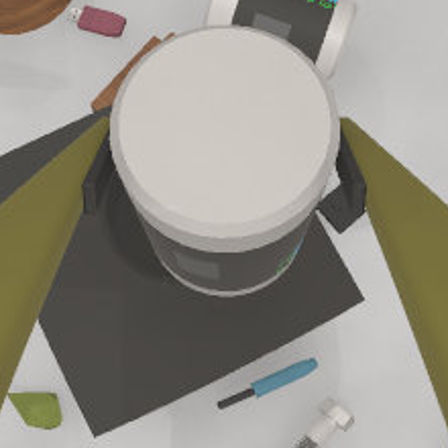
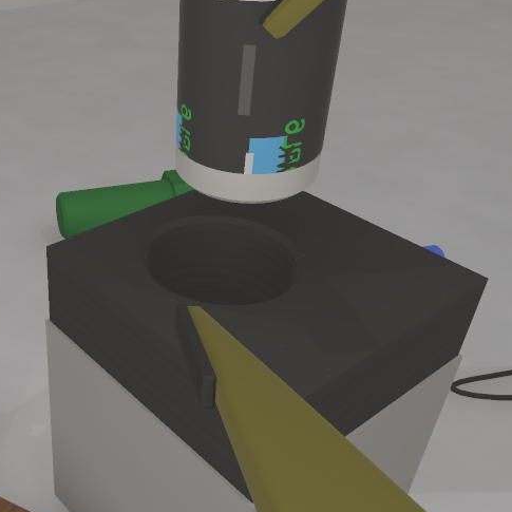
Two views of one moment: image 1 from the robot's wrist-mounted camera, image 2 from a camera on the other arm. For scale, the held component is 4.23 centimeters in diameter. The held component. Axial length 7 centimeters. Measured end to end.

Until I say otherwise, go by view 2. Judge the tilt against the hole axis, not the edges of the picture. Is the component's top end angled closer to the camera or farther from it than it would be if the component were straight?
It's angled closer to the camera.

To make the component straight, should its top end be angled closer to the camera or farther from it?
It should be angled farther from the camera.

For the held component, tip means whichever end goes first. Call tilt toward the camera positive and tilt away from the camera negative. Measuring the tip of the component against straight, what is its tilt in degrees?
-3°

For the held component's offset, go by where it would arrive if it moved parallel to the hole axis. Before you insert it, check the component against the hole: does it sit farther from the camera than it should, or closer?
Farther

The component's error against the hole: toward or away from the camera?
Away

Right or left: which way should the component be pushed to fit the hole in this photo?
It should be pushed to the left.

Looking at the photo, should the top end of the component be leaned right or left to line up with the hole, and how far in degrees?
Right, 2°

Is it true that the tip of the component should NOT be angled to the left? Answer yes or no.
no

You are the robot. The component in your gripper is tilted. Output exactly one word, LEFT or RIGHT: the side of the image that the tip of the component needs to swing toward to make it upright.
LEFT
